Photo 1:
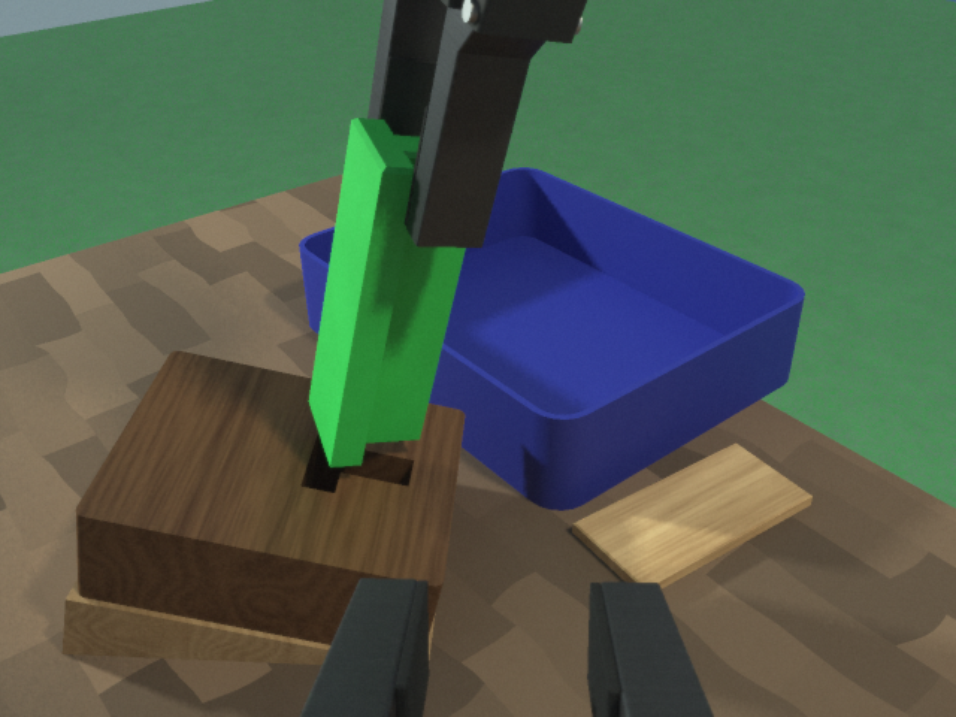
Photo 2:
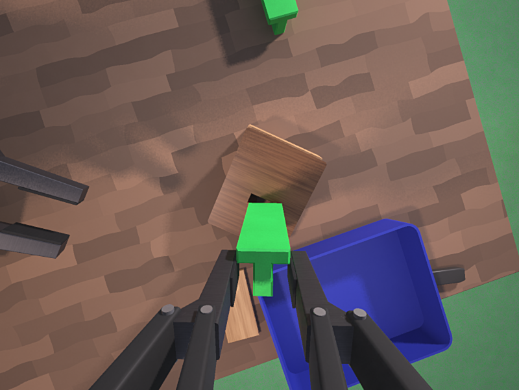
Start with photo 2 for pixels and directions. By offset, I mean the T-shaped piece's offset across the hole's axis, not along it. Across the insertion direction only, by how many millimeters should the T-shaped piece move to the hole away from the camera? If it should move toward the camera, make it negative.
-1.8 mm
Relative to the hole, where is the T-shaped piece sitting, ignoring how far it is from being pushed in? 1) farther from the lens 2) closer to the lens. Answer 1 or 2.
1
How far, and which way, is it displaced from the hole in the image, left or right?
5.5 mm right
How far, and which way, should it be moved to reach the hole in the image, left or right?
5.5 mm left
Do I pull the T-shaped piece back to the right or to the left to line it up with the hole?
left
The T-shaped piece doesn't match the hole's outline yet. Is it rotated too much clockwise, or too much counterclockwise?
It's rotated too much counterclockwise.
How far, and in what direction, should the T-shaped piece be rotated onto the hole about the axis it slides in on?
24 degrees clockwise
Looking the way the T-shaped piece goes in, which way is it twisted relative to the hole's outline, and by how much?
Counterclockwise, 24°
